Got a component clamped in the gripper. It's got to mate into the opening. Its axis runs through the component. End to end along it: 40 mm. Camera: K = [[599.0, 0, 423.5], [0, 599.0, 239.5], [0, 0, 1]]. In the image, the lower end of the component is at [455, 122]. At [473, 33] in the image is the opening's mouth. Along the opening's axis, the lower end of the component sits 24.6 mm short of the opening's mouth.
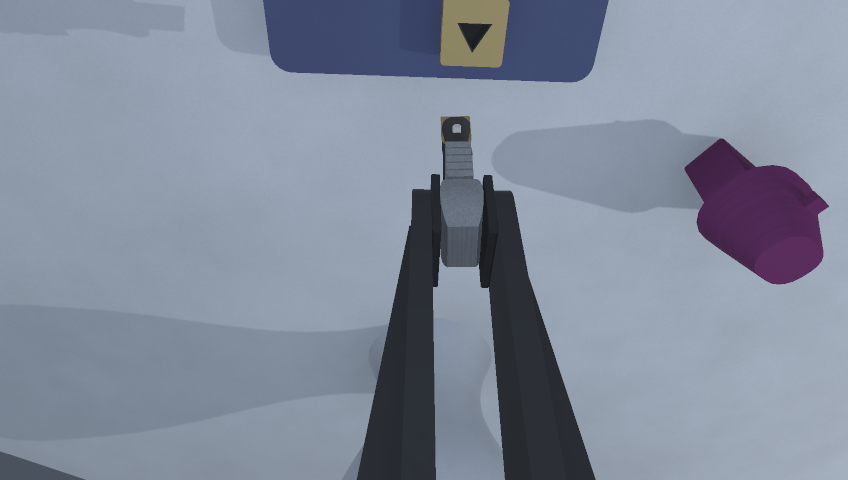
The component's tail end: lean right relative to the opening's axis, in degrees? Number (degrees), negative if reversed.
-1
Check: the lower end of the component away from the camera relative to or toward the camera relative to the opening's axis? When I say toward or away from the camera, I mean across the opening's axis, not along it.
away
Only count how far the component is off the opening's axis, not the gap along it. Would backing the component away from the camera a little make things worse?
Yes
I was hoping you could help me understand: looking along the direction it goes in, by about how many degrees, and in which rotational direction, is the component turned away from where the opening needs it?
4° counterclockwise
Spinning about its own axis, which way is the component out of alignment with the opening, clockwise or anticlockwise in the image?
It's out anticlockwise.
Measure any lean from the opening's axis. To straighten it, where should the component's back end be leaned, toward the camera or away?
It should be leaned toward the camera.
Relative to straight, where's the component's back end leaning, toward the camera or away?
It's leaning away from the camera.
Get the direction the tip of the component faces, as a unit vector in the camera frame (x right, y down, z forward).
[0.00, -0.74, 0.67]
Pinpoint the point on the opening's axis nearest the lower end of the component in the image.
[480, 74]
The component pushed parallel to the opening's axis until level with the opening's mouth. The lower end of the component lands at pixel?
[451, 78]
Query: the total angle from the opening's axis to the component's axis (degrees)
7 deg
